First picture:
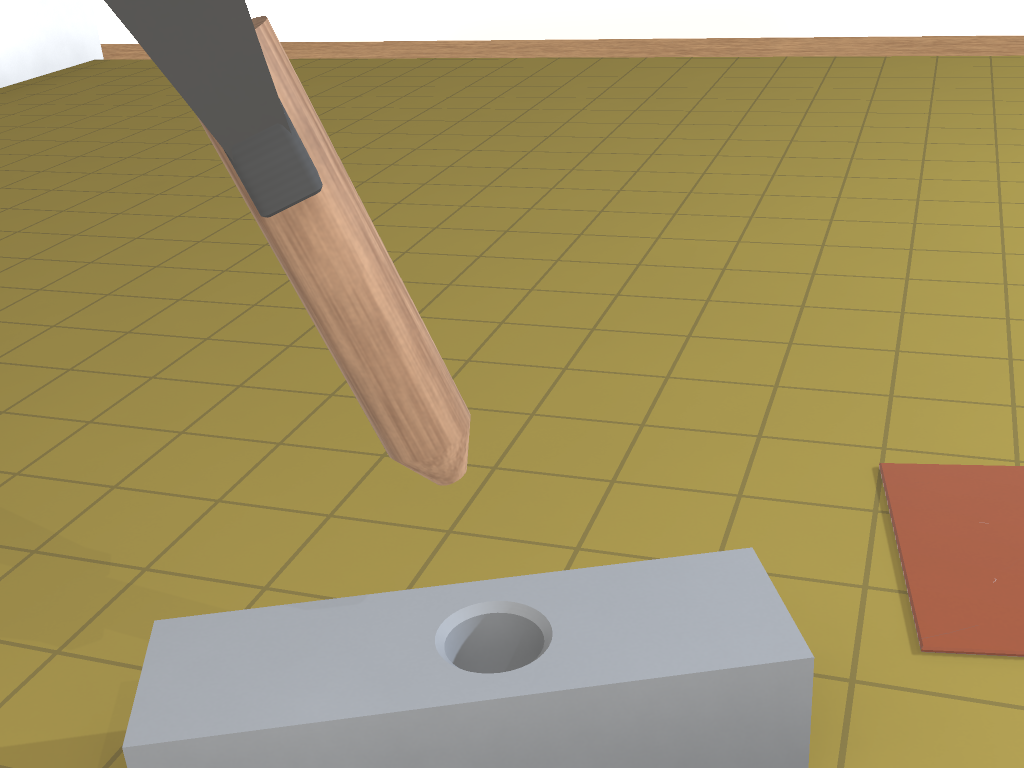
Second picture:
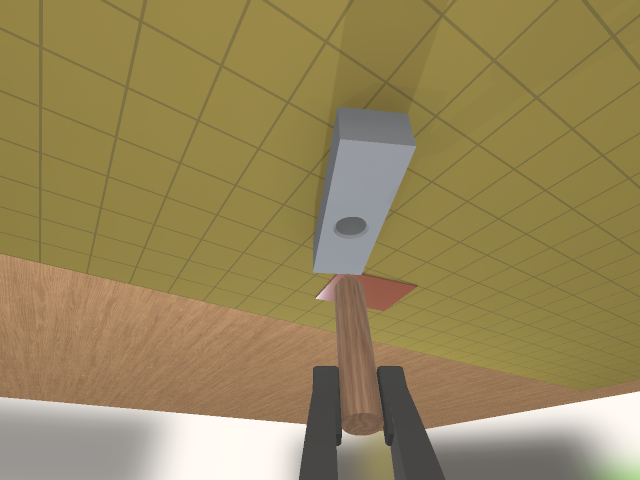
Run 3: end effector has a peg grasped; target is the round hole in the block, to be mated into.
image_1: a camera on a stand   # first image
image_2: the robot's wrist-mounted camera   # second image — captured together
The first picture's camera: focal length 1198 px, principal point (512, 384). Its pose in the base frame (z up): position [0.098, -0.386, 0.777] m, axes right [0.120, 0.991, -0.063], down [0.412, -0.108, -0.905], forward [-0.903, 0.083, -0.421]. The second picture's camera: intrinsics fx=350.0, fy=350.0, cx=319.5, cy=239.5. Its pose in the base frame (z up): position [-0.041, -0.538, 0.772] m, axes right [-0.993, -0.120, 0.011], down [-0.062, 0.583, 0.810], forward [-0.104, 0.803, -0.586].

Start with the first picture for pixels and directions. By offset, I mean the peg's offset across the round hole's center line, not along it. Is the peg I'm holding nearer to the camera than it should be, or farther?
It's nearer than it should be.
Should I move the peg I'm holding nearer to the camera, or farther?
I should move it farther.
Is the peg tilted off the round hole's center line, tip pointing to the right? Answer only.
Yes
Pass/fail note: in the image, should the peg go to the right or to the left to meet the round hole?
To the right
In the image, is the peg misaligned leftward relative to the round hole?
Yes
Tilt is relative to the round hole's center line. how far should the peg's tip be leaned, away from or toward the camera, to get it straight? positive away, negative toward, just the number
-3.9°
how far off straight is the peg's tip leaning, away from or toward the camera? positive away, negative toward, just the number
+3.9°
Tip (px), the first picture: (451, 474)
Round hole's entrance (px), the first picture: (493, 635)
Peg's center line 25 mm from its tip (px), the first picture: (385, 351)
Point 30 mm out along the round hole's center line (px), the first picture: (481, 492)
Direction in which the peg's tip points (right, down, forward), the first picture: [0.38, 0.79, 0.47]
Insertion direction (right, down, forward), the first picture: [0.06, 0.90, 0.42]
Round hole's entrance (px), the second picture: (351, 228)
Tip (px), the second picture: (347, 277)
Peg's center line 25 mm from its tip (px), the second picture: (351, 313)
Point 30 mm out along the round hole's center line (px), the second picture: (354, 271)
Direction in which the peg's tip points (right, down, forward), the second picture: [0.00, -0.56, 0.83]
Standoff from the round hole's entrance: 37.2 mm
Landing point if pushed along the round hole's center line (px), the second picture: (344, 222)
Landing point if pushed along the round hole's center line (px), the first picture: (468, 656)
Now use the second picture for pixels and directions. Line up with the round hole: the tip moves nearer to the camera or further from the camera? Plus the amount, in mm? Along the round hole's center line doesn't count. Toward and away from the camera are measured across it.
6.1 mm further
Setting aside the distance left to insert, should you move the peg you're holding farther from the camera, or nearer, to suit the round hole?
Farther
